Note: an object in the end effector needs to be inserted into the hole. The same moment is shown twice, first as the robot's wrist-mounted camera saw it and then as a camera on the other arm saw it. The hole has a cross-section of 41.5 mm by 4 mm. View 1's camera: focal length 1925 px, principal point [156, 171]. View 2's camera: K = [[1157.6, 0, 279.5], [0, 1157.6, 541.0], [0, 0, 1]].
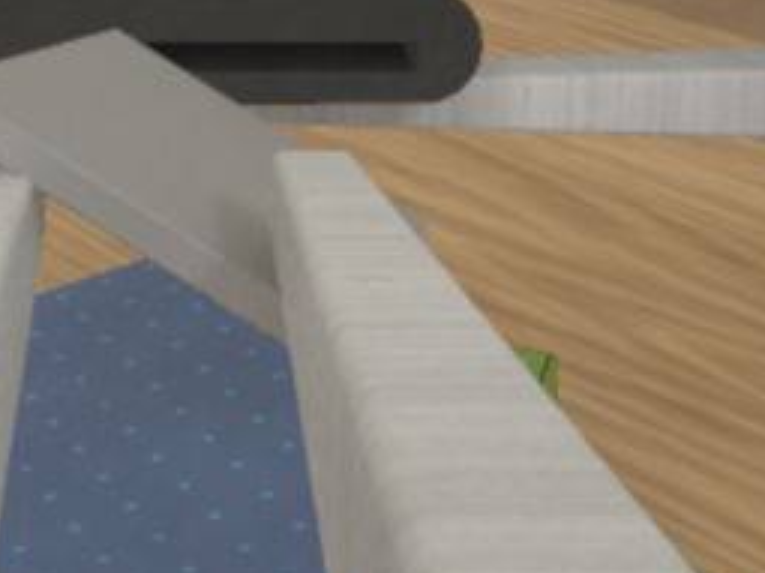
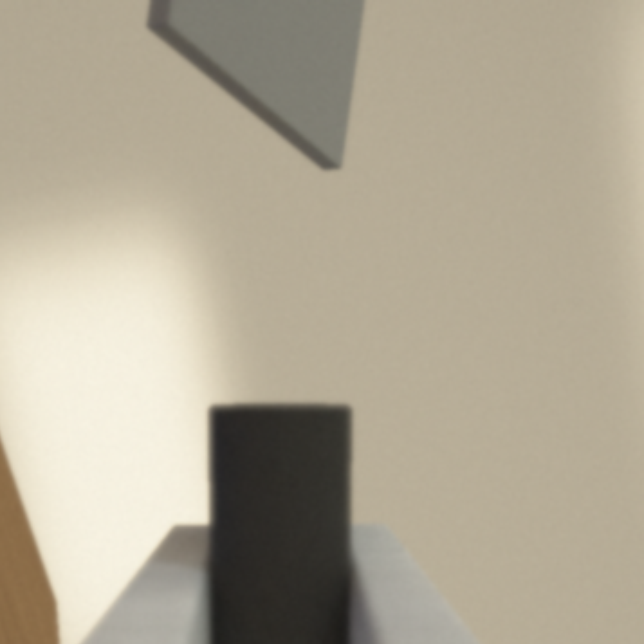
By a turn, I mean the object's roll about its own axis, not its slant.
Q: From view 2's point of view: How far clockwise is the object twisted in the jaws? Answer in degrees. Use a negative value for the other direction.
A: -31
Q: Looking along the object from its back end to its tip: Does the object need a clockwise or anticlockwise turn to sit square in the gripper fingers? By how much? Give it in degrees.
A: 31° anticlockwise
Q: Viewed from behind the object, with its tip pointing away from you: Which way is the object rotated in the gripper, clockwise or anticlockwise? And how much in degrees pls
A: 31° clockwise
